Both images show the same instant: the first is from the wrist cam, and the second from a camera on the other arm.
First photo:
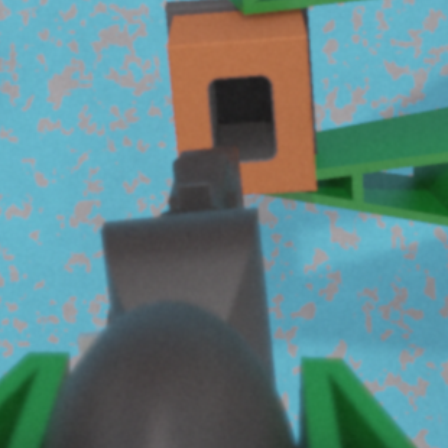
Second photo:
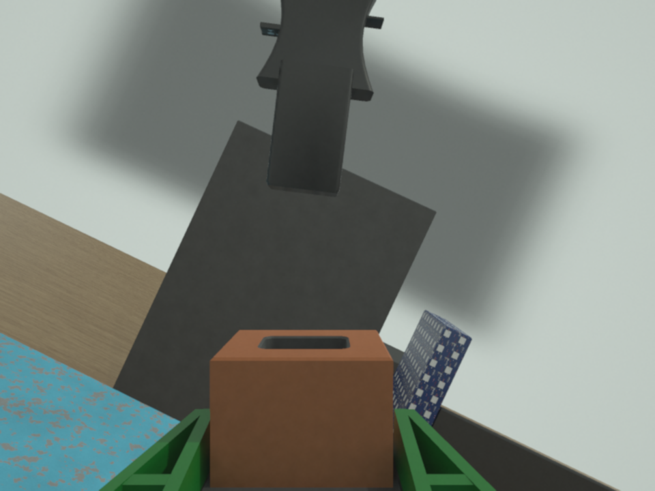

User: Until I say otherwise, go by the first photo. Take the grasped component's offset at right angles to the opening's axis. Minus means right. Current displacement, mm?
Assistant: 4 mm

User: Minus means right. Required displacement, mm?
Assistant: -4 mm

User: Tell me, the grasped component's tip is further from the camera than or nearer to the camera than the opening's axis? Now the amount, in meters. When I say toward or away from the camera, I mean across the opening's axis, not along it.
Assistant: 0.001 m further

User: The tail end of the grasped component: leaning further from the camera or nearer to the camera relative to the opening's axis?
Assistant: Nearer

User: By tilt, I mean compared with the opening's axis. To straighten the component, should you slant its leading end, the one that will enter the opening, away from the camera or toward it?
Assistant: toward

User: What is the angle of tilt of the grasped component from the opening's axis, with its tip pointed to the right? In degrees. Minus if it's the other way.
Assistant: 0.7
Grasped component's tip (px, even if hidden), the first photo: [213, 190]
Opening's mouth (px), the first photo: [242, 120]
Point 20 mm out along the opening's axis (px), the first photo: [242, 169]
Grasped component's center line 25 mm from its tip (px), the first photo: [205, 256]
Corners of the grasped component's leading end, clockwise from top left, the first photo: [180, 151], [236, 146], [245, 229], [190, 234]
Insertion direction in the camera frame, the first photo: [0.02, -0.24, 0.97]
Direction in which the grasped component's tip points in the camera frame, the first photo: [0.03, -0.12, 0.99]
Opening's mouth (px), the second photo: [305, 342]
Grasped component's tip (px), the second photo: [303, 191]
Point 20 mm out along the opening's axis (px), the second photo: [304, 222]
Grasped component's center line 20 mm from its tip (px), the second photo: [316, 77]
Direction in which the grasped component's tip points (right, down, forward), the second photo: [-0.12, 0.99, 0.01]
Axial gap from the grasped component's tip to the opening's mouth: 0.026 m
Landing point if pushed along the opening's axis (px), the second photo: [303, 337]
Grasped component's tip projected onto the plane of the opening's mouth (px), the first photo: [217, 124]

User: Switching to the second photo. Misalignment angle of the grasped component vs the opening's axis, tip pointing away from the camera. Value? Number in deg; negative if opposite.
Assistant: 0.4
